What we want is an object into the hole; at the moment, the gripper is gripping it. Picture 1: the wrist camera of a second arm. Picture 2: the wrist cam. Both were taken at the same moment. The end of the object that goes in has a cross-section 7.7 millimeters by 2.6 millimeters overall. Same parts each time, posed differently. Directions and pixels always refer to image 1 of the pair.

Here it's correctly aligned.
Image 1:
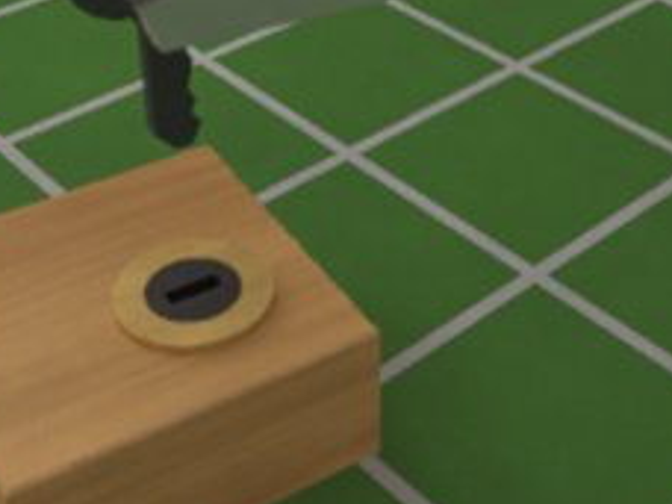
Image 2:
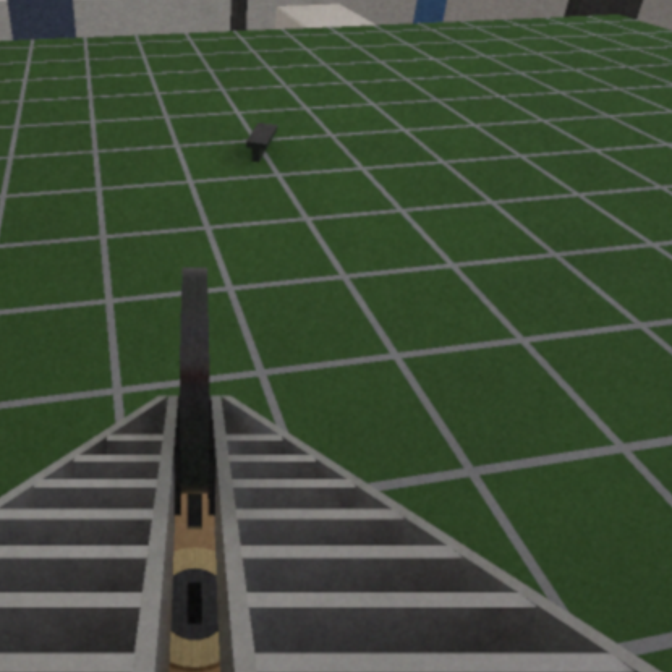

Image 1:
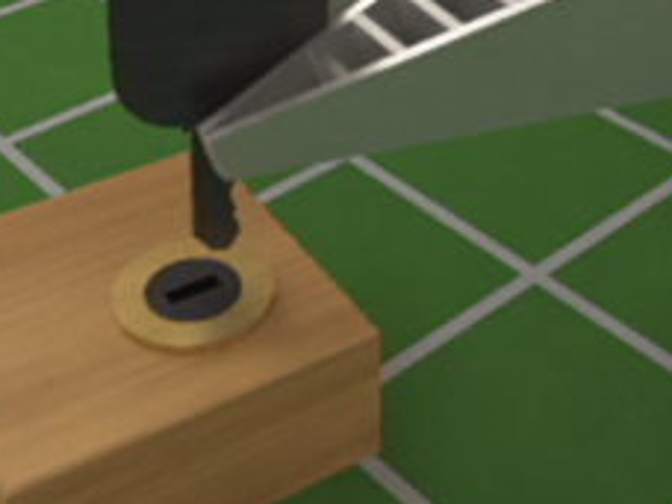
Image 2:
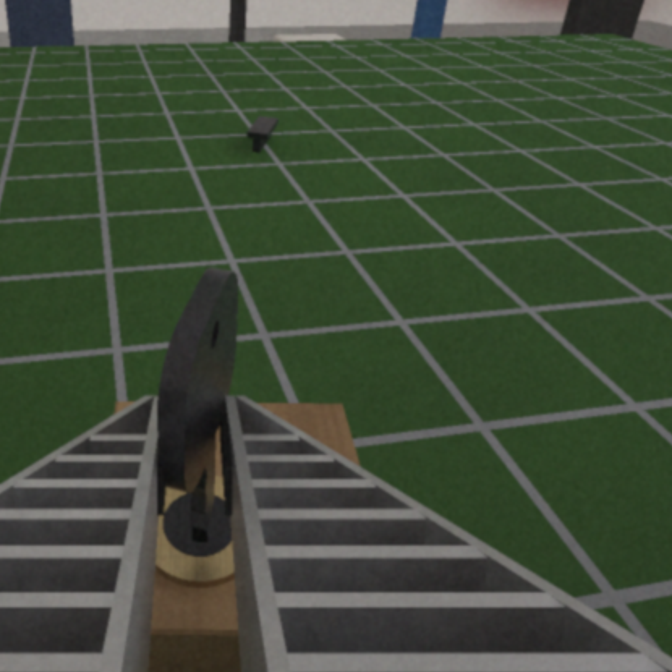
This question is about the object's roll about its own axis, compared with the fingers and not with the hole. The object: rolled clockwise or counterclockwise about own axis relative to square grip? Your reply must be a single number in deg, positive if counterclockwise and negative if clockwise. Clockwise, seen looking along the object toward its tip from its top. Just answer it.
-17.4

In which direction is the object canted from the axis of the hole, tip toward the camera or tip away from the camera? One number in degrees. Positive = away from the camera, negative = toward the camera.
-0.5

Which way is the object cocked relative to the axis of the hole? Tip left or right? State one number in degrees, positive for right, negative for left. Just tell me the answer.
-3.1

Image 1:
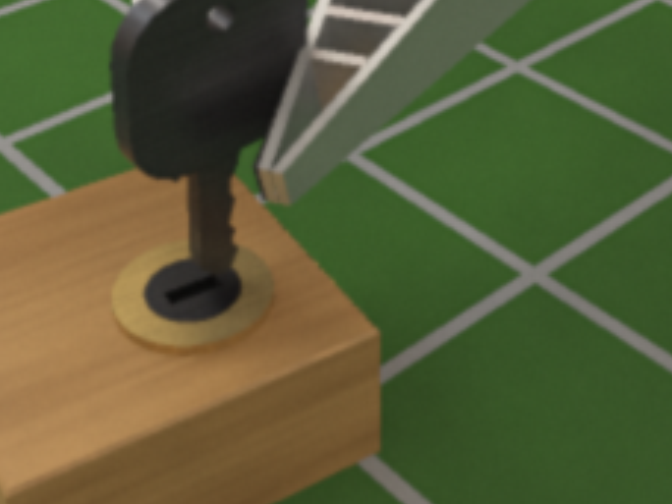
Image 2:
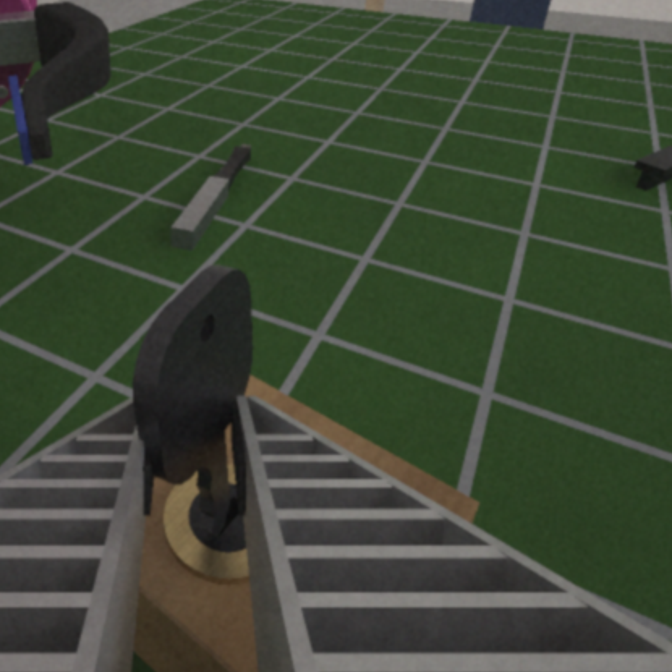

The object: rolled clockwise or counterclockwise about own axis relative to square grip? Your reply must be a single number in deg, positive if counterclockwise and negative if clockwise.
-30.0

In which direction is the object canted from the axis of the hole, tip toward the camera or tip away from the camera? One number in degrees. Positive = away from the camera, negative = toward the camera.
4.7

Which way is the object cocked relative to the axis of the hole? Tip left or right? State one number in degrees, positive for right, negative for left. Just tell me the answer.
-2.1

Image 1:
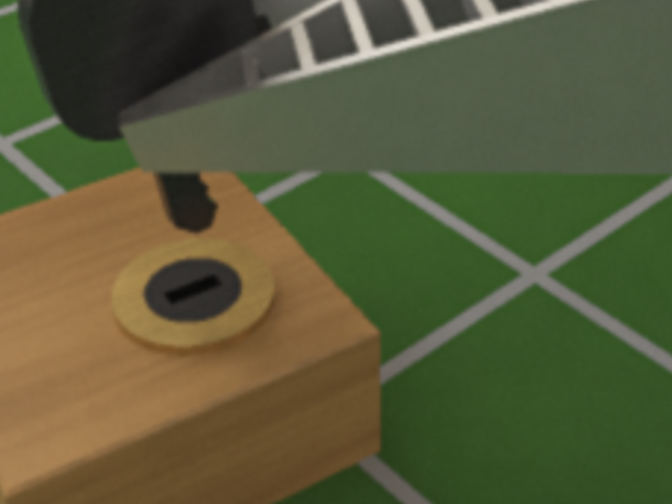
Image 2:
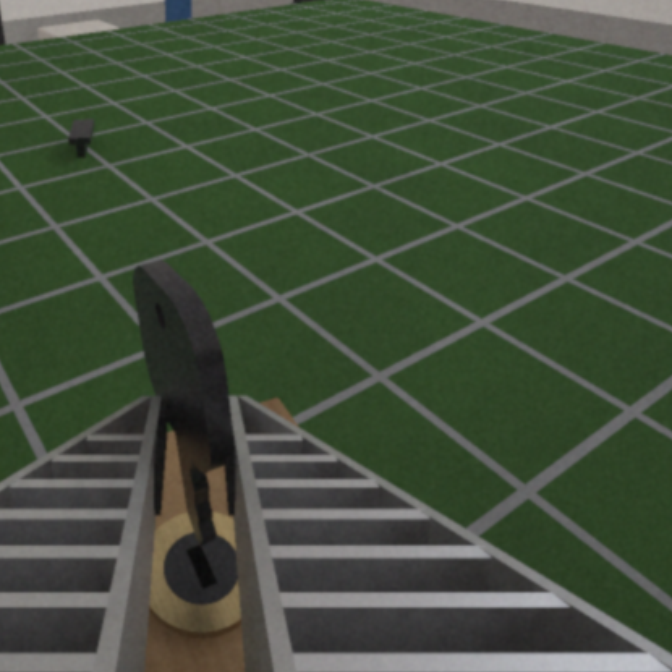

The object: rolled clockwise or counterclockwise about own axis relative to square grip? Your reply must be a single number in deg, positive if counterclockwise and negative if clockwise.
22.8

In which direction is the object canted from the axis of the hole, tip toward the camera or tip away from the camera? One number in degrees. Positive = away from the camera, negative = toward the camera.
5.6

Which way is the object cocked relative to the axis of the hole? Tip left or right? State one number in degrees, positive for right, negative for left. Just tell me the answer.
8.1

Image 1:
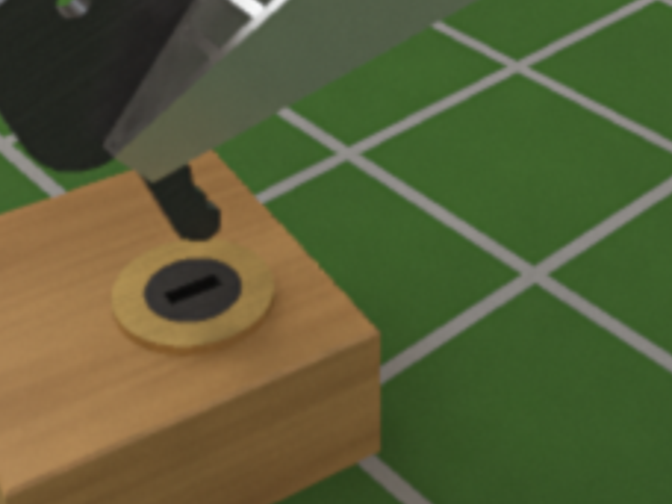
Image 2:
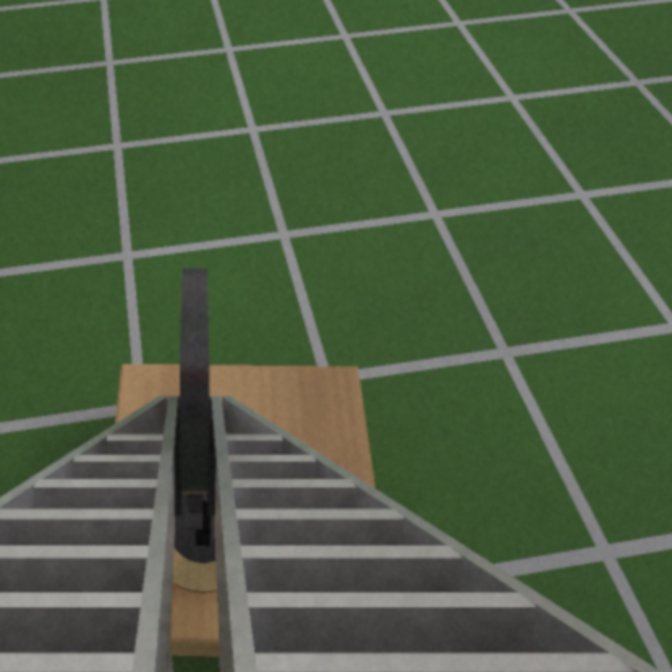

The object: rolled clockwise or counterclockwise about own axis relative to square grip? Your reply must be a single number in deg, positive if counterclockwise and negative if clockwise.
0.0

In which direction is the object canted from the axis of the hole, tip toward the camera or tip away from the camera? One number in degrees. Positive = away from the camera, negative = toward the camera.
7.1

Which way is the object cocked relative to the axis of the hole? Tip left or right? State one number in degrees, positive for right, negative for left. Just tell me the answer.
19.2

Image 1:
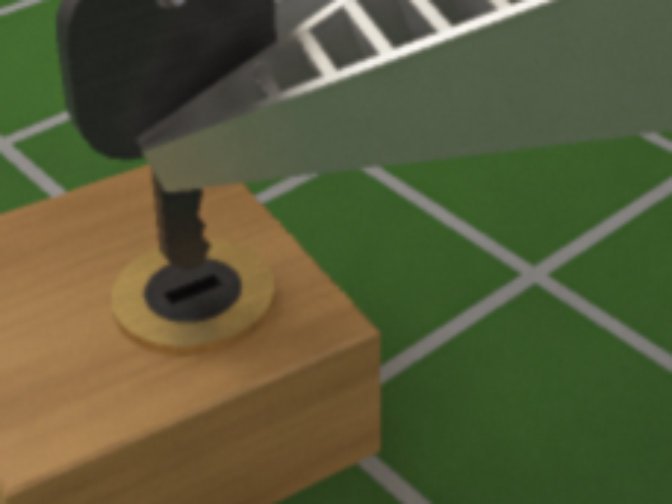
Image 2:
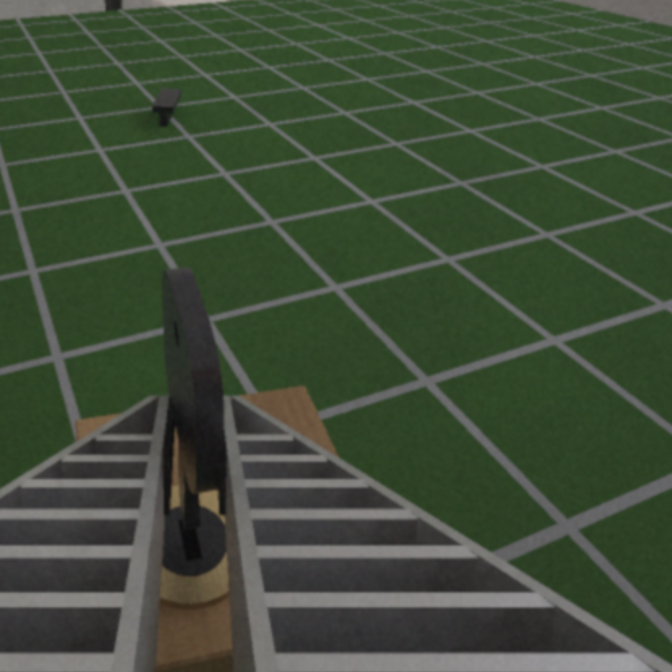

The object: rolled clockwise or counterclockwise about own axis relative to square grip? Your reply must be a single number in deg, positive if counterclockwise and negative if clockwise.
11.2

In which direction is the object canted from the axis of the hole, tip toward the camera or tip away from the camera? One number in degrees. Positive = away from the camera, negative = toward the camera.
-0.2

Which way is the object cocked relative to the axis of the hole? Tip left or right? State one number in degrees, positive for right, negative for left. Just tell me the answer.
0.1
